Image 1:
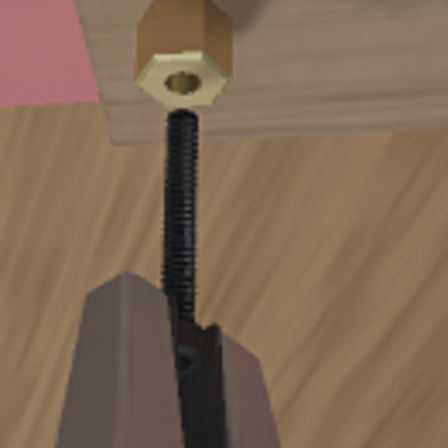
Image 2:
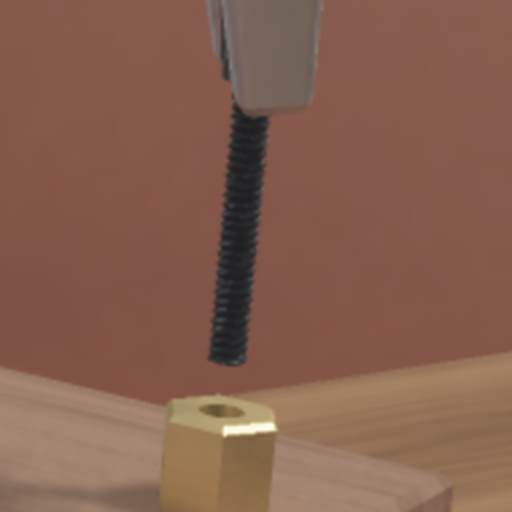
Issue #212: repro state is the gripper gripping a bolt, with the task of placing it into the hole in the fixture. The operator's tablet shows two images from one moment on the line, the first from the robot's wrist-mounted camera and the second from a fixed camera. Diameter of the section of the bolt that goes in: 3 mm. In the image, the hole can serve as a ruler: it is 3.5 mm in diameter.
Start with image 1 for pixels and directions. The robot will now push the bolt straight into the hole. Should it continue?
Yes. It's lined up and straight, so guide it straight in.
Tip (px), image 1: x=182, y=117
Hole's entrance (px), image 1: x=183, y=83
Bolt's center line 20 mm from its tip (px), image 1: x=177, y=312
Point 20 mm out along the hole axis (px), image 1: x=179, y=271
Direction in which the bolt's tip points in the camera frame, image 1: [0.04, -0.70, 0.71]
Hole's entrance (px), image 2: x=221, y=411
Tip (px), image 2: x=226, y=361
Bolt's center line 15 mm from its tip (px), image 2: x=246, y=162
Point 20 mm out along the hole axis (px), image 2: x=246, y=146
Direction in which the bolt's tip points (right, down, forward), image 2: [-0.07, 0.96, 0.27]
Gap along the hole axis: 4 mm
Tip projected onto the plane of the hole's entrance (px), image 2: x=222, y=410
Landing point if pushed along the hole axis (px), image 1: x=183, y=83
